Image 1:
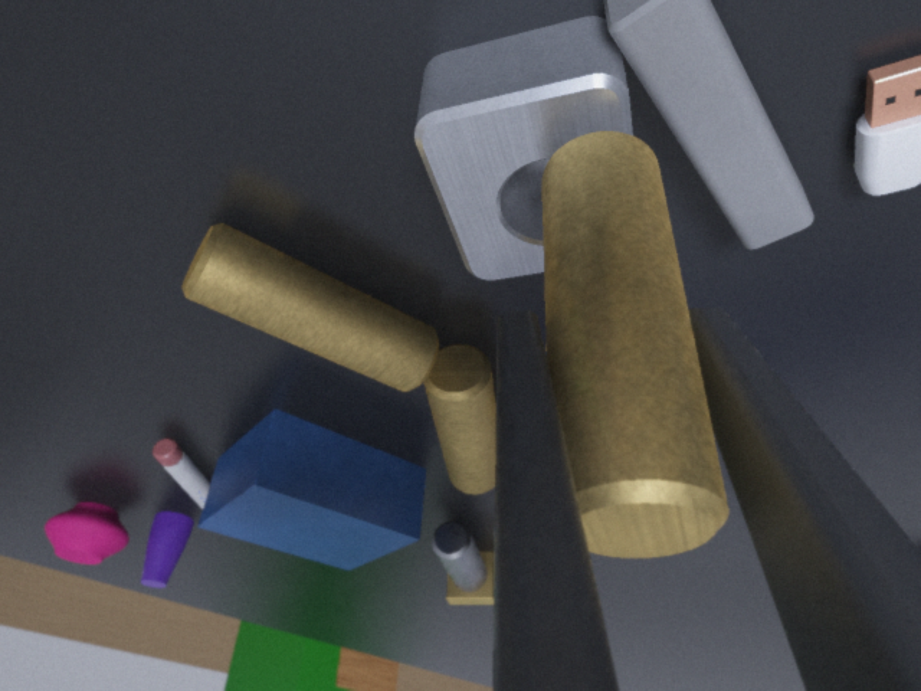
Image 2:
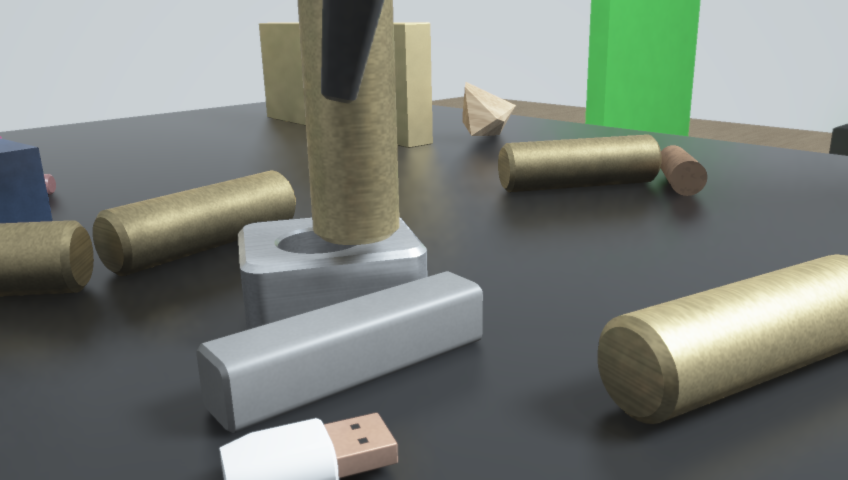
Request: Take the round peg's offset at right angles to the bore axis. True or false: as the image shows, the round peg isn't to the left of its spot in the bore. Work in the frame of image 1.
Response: True

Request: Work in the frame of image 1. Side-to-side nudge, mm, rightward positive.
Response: -10.0 mm

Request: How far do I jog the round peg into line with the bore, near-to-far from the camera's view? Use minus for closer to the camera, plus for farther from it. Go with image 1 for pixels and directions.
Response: +9.7 mm

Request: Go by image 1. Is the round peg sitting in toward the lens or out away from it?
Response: in

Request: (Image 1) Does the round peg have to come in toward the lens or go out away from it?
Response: out
